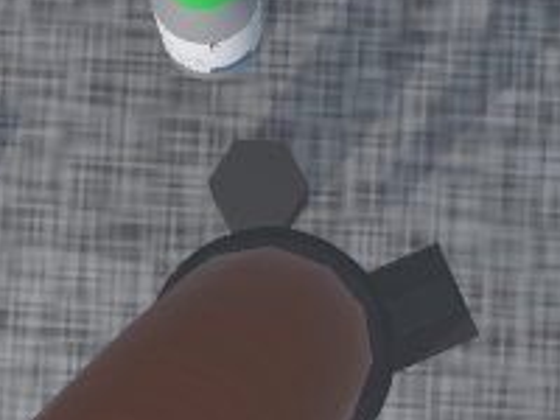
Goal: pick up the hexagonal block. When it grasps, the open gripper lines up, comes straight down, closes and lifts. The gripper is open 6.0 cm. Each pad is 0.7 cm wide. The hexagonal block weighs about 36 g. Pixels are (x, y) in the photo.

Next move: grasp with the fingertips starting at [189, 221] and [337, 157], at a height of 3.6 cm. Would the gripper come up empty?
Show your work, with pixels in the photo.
Way in: clear.
The fingers overlap it by 0.8 cm from their tips.
Width at the pads: 3.2 cm
Once gripped, the pads press on it head-on.
Weight: about 36 g
Center of mass: [259, 191], 0.2 cm horizontally from the middle of where it's gripped
The pads can hold that.
Answer: No
